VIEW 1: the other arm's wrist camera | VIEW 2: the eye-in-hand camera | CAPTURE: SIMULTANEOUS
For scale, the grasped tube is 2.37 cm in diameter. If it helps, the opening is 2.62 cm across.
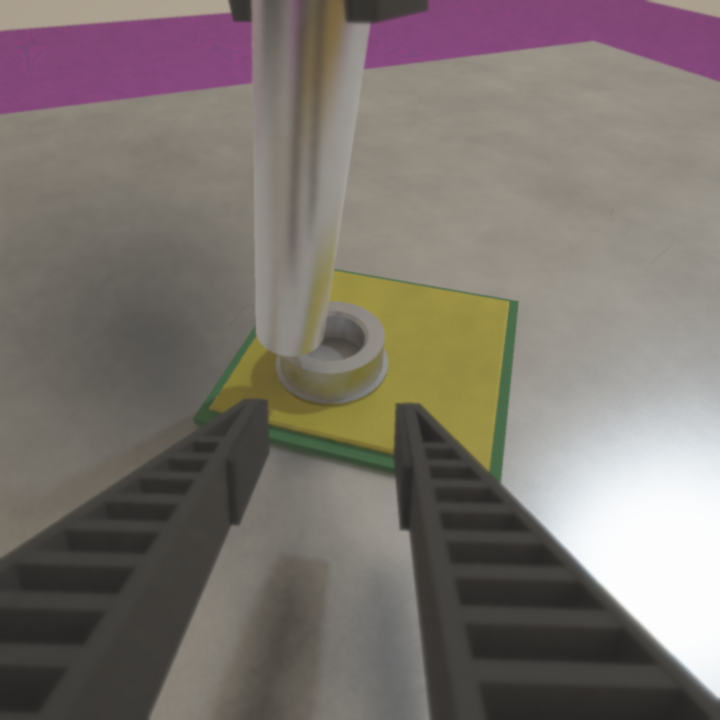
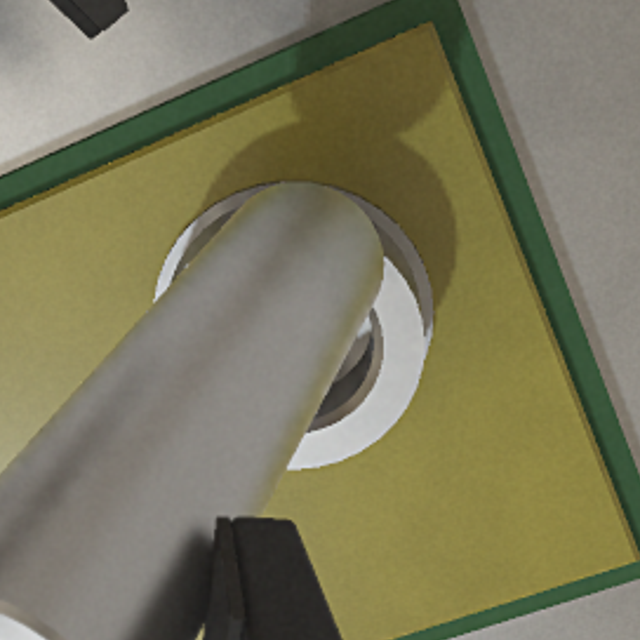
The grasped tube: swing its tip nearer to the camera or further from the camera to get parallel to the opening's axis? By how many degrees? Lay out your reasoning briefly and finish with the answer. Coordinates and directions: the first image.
If it were straight, the grasped tube would be seen about 49° from end-on
It's seen about 42° from end-on
Its back end leans 49 - 42 = 7° nearer to the camera, so its tip points further from the camera
Answer: nearer, 7 degrees
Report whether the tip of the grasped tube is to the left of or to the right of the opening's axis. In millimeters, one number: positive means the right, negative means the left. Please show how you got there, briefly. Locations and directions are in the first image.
Tip at [290, 329], opening at [331, 334]
Gap along the axis ≈ 13.7 mm
Pushed straight in, it lands at [293, 357]
Its miss has a component of 38.9 px to the left
Scale that way ≈ 2.66 px/mm
Offset = 38.9 / 2.66 = 14.6 mm
Answer: -14.6
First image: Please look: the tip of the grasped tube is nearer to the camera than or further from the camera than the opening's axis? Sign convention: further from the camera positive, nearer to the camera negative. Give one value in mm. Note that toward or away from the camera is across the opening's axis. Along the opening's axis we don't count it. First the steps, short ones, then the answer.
The first image: tip at [290, 329], opening at [331, 334]
The second image: tip at [301, 263], opening at [288, 348]
Let g be the gap along the axis, d the offset away from the first image's camera, and s the offset to the right in the first image
s ≈ -14.6 mm
In the first image it looks 2.2 mm out along the axis: 0.75 g + 0.66 d + 0.03 s = 2.2
In the second image it looks 0.6 mm across the axis (right is positive): 0.77 d - 0.64 s = 0.6
Solving: g = 13.5 mm, d = -11.4 mm
Answer: -11.4
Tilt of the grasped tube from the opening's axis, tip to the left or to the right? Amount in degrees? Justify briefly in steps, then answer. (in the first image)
Tip at [290, 329]
50 mm back along its center line: [298, 207]
If it were straight, that would be at [275, 194]
The difference has a component of 23.0 px to the right
At about 3.66 px/mm, that's 23.0 / 3.66 = 6.3 mm
Its back end leans asin(6.3 / 50) = 7° that way, so its tip points to the left
Answer: left, 7 degrees
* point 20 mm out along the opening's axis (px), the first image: [329, 293]
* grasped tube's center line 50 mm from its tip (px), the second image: [210, 391]
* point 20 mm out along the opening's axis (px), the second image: [284, 398]
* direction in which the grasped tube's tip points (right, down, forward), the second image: [0.33, -0.40, 0.86]
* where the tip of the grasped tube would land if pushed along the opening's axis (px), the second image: [303, 235]
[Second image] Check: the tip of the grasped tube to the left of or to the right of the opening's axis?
right
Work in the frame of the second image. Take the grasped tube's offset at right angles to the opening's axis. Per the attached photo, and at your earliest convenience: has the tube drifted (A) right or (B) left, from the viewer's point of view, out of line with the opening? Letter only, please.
A
